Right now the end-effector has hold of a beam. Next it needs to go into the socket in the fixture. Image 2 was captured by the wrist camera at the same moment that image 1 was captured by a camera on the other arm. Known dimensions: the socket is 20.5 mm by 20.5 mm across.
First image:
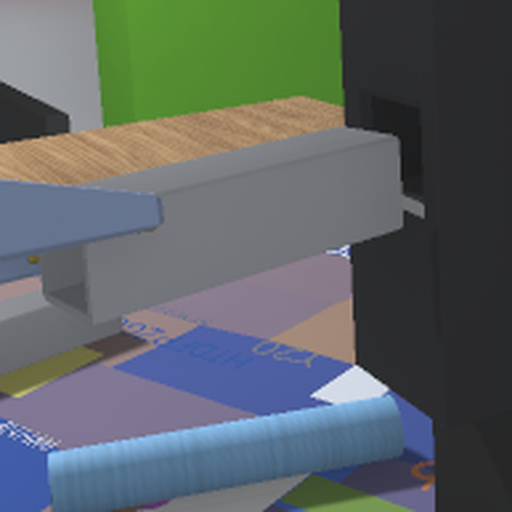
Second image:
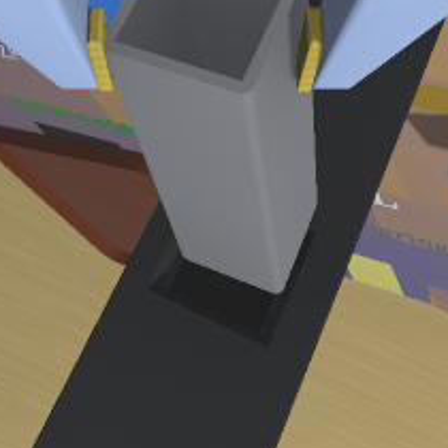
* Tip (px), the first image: (369, 176)
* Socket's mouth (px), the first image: (390, 149)
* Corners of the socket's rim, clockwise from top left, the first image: (363, 96), (415, 110), (418, 206), (367, 185)
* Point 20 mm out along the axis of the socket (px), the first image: (308, 164)
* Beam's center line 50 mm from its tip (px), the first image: (169, 229)
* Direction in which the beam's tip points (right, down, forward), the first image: [0.79, -0.14, 0.60]
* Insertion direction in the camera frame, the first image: [0.89, -0.12, 0.45]
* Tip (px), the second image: (249, 227)
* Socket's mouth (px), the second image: (233, 258)
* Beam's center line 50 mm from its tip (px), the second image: (222, 94)
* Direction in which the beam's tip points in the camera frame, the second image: [0.13, 0.54, 0.83]
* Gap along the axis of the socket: 5 mm
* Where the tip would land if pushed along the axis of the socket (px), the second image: (247, 235)
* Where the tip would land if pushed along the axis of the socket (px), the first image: (389, 172)
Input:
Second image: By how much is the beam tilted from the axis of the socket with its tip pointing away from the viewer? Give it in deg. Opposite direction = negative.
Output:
-1
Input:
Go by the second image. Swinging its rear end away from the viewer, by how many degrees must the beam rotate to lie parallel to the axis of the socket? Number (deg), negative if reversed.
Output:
-1
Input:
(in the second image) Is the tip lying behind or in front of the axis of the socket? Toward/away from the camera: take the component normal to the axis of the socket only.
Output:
Behind
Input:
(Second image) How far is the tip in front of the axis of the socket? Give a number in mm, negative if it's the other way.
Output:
-5
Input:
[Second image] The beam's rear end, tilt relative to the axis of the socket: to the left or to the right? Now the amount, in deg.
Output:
Left, 10°
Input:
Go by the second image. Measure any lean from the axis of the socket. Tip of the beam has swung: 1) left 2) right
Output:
2
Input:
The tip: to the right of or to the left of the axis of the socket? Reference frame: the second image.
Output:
Right
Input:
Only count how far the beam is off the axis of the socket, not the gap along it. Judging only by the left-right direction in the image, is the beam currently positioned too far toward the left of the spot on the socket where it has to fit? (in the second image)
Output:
No
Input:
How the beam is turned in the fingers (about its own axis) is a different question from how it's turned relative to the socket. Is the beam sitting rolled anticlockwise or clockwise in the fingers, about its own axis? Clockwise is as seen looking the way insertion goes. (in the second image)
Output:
Clockwise
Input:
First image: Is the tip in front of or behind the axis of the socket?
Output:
Behind
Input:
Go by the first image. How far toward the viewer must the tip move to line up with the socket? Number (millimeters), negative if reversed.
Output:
2
